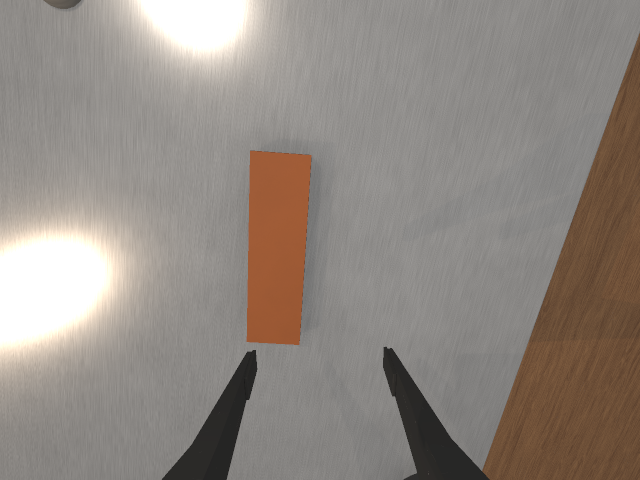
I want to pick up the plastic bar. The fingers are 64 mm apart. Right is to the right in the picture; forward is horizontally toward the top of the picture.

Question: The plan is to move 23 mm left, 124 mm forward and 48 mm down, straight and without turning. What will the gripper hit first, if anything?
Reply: Nothing

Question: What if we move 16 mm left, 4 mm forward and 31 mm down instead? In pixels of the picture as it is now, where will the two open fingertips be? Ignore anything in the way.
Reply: [238, 321] and [346, 319]

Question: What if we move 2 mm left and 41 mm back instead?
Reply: [256, 426] and [375, 423]
